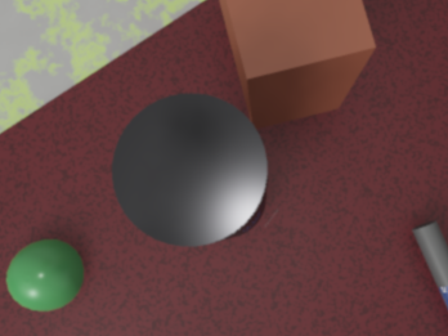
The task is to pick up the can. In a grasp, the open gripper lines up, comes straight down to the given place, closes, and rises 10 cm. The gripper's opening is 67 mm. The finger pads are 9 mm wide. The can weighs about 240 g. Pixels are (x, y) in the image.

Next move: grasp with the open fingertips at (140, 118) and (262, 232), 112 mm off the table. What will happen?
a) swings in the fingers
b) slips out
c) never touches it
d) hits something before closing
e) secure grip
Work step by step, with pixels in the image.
Way in: clear.
The fingers overlap it by 22 mm from their tips.
Width at the pads: 52 mm
Once gripped, the pads press on it head-on.
Weight: about 240 g
Center of mass: (214, 188), 1 mm horizontally from the middle of where it's gripped
The pads can hold that.
Answer: e
